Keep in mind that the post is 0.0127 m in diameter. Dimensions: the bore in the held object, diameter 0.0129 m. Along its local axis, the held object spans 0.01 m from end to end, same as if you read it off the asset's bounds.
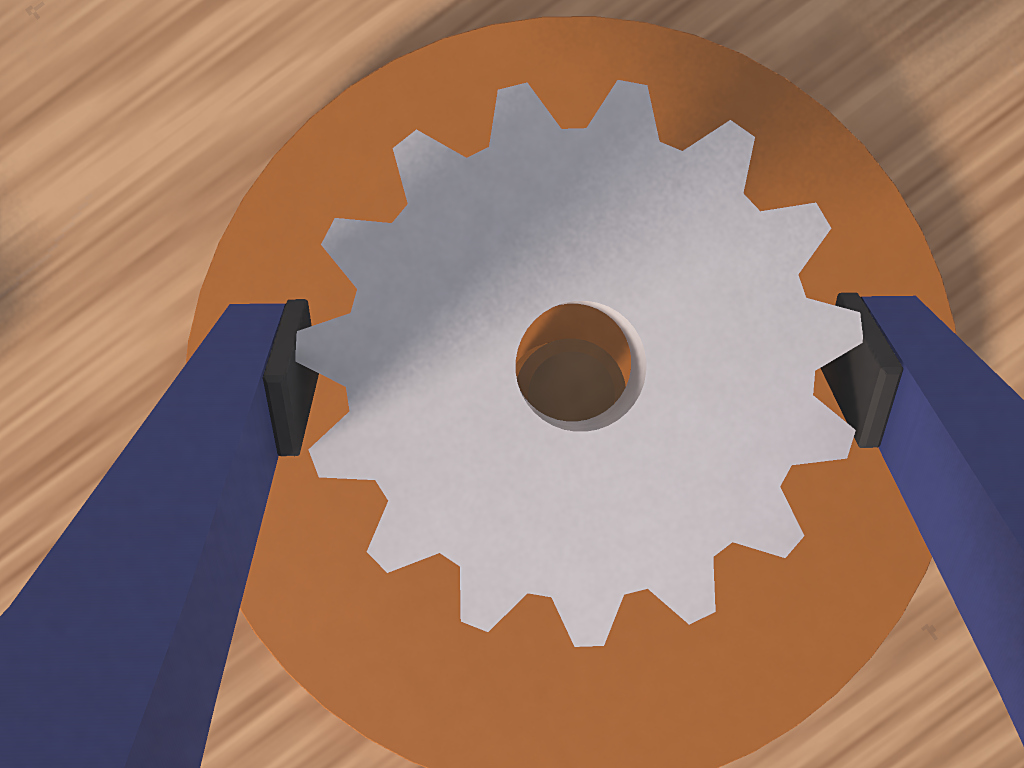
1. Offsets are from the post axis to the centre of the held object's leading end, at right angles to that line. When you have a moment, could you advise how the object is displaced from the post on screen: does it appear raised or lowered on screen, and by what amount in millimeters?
Raised, 4 mm

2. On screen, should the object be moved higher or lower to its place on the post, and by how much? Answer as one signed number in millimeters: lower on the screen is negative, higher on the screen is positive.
-4 mm

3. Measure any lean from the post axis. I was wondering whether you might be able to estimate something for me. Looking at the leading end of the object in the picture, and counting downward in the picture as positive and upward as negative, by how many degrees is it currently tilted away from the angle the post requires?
-2°
